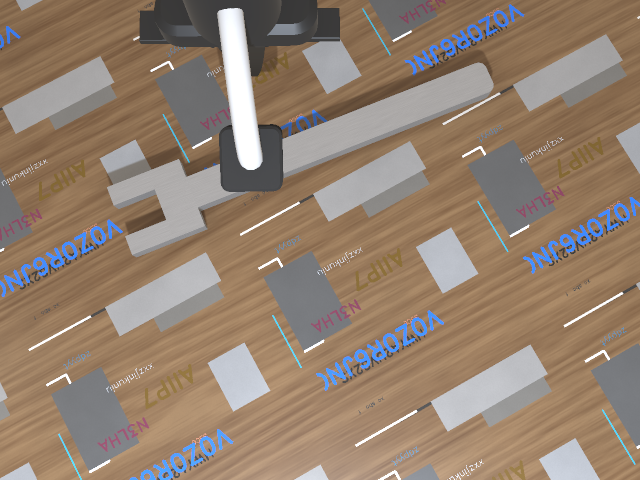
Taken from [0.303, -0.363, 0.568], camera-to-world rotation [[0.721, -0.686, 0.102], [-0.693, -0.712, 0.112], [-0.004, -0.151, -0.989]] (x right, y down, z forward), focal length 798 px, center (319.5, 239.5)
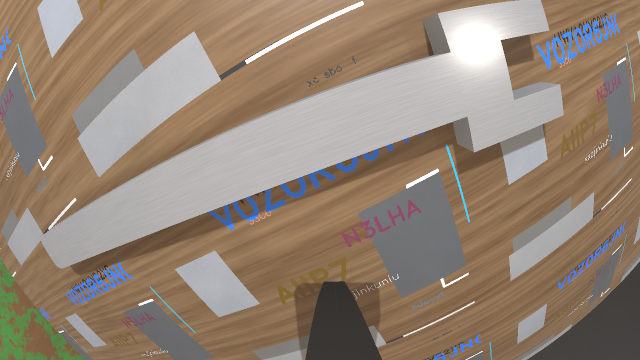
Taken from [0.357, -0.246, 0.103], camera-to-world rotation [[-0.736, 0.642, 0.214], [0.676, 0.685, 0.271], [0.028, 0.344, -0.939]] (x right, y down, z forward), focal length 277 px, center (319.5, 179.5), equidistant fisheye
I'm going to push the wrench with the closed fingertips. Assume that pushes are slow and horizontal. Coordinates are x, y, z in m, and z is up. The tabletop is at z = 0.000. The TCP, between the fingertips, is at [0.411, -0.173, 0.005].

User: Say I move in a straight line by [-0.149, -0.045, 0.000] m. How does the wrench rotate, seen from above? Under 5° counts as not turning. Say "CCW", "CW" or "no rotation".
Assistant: CCW

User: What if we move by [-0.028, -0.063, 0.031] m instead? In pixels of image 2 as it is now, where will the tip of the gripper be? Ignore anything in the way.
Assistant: [264, 180]
